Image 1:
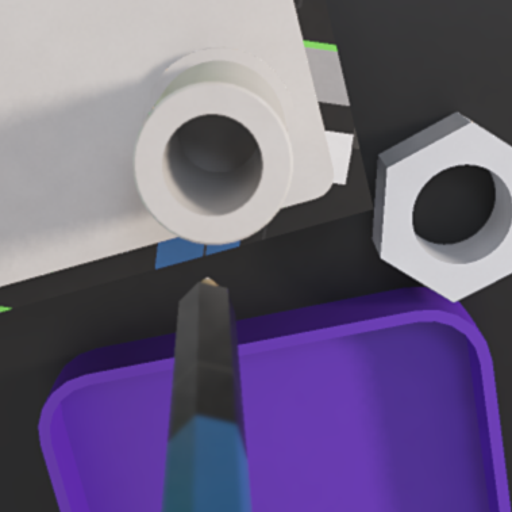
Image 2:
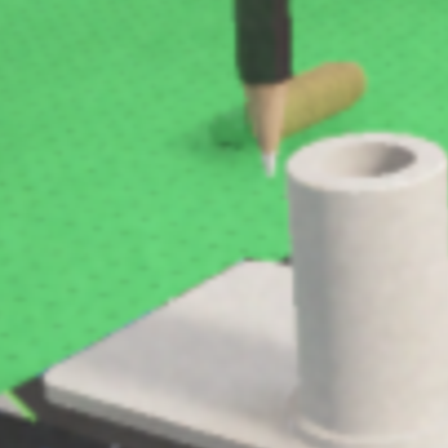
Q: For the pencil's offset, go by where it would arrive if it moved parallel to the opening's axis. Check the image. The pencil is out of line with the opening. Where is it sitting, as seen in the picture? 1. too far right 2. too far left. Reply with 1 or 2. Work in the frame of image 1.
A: 2

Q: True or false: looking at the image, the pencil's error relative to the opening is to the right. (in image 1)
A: False

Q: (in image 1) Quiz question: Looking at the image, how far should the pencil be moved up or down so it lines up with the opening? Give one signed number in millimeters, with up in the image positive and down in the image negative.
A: +16.3 mm

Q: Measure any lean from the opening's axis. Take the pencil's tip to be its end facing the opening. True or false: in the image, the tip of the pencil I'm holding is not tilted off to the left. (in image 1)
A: False

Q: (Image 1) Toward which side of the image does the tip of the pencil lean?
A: Left

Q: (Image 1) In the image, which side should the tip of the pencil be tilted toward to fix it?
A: Right
